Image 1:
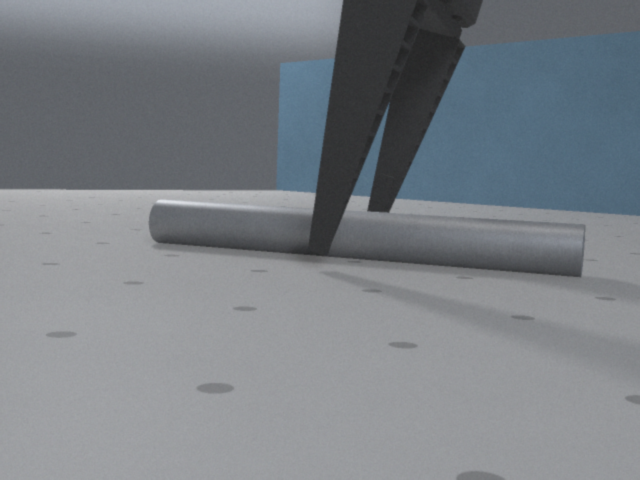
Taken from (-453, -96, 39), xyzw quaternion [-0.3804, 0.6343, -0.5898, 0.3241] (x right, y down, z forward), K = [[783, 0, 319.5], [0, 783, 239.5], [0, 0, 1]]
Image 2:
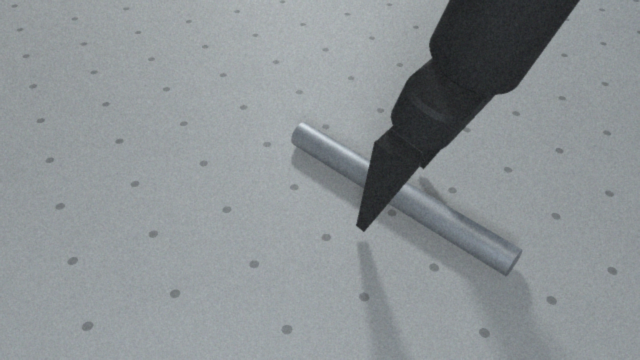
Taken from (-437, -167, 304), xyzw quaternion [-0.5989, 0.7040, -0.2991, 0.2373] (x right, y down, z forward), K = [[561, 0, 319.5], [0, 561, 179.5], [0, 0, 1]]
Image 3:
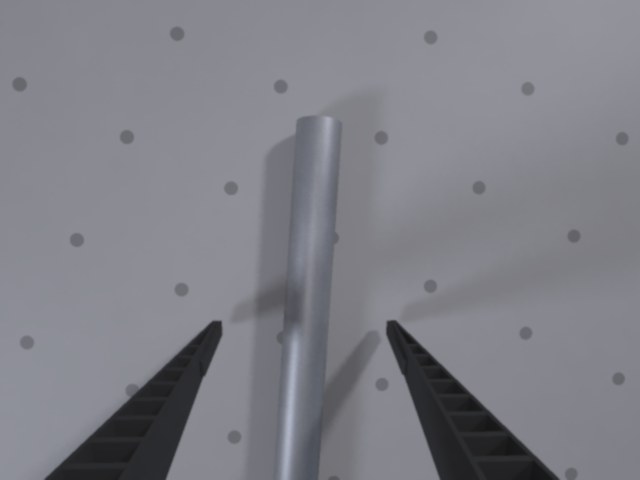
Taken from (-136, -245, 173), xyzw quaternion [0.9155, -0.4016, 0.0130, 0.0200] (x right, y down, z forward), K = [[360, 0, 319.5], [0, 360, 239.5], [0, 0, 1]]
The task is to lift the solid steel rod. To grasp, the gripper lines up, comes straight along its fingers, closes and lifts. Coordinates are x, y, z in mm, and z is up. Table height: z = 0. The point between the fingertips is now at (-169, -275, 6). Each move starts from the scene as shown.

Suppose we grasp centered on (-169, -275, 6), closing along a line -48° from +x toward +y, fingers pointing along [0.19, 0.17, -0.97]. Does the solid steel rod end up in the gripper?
Yes

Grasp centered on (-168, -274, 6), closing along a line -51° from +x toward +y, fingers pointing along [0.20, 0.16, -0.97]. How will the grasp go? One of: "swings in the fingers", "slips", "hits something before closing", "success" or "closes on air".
success

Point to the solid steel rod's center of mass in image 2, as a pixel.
(395, 191)

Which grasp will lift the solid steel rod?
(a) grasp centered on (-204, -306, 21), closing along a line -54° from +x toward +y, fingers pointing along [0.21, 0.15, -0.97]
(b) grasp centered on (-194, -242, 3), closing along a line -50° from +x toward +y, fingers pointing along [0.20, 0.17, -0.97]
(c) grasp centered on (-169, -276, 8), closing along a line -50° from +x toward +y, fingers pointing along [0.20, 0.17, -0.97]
(c)

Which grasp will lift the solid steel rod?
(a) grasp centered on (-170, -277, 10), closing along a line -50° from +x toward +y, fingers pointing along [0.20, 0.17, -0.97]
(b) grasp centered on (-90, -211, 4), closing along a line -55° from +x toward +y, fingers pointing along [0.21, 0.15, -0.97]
(a)

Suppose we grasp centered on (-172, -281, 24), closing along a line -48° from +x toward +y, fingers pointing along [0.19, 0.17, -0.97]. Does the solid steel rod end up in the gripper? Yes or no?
No

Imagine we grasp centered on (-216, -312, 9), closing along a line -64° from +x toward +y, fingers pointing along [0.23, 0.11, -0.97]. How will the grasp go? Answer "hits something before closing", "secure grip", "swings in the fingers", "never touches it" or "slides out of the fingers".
swings in the fingers

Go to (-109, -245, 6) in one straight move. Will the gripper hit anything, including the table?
No.

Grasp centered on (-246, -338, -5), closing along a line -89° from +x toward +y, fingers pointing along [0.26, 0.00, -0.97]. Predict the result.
A finger hits the table on the way in.
